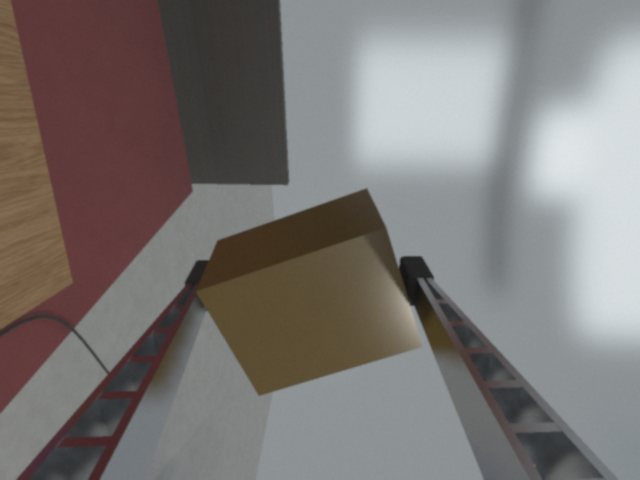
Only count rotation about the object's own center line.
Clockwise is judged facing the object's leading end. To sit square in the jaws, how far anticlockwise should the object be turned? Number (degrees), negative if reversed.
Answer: +19
